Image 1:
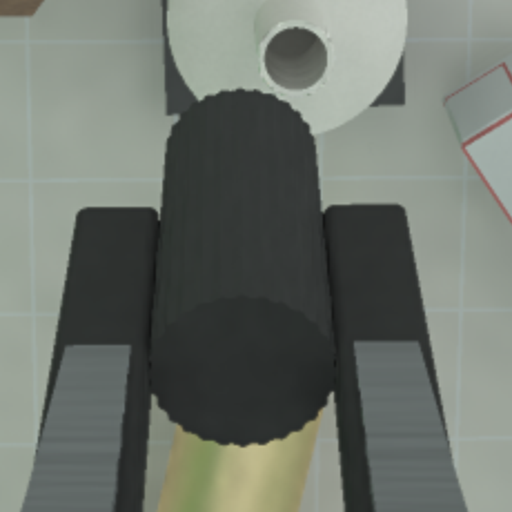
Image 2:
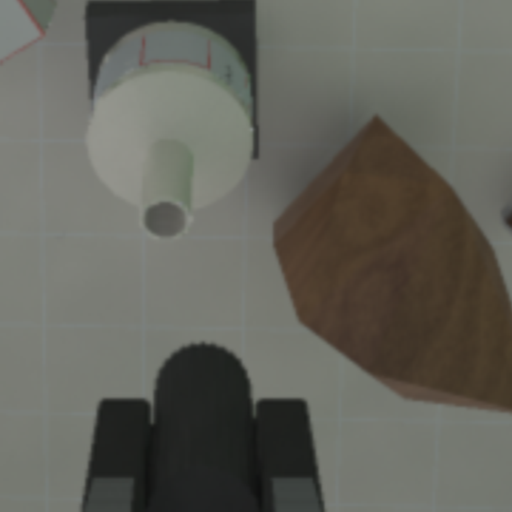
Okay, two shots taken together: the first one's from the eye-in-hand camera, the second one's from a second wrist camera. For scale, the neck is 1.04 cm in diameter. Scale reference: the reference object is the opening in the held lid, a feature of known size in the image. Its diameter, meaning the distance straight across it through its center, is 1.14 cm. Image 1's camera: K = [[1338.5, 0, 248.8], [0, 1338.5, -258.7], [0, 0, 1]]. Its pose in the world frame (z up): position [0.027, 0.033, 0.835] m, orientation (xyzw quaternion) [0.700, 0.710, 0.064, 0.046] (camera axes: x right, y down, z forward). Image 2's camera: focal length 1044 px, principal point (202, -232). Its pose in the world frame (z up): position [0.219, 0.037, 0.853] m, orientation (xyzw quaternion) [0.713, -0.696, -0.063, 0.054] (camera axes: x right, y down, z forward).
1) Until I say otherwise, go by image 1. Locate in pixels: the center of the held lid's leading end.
(240, 153)

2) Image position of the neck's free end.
(295, 58)

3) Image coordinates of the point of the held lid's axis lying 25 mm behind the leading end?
(242, 329)

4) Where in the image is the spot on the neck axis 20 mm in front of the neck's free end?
(305, 102)

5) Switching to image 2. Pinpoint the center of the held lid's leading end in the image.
(202, 390)

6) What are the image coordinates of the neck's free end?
(165, 219)

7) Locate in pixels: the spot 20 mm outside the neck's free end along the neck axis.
(160, 299)

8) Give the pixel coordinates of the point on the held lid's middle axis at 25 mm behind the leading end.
(202, 498)

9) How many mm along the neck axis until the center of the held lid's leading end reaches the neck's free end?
38.7 mm

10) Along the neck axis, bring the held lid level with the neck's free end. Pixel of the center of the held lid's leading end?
(205, 220)

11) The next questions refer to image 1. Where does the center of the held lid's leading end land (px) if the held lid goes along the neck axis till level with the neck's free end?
(236, 58)

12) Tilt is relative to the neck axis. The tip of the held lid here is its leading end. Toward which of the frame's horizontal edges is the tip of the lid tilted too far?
Toward the top edge

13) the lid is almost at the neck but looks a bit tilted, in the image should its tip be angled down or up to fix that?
its tip should be angled down.

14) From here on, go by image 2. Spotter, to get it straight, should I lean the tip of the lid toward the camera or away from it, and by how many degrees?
Toward the camera, 17°

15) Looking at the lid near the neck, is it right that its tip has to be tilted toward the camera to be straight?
Yes
